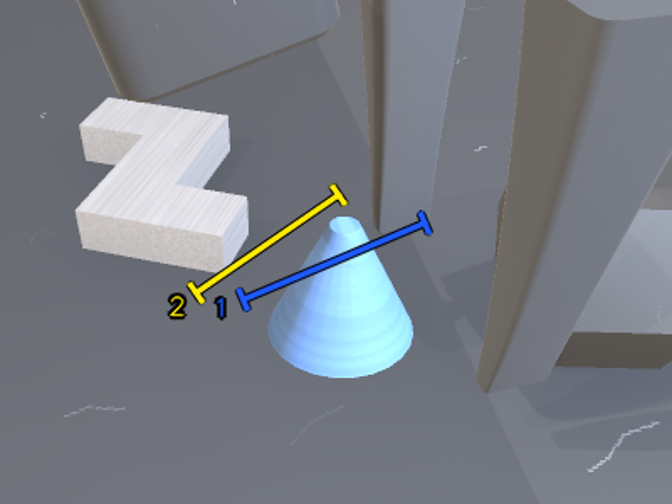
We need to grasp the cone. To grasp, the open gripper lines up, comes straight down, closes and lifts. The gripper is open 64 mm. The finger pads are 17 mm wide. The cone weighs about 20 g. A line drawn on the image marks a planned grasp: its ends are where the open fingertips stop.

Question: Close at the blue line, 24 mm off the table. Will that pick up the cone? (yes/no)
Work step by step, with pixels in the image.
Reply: Open fingertips: (243, 299) and (424, 223)
Way in: clear.
The fingers overlap it by 12 mm from their tips.
Width at the pads: 19 mm
Once gripped, the pads press on it about 25° from head-on.
Weight: about 20 g
Center of mass: (341, 298), 1 mm horizontally from the middle of where it's gripped
The pads can hold that.
Answer: yes
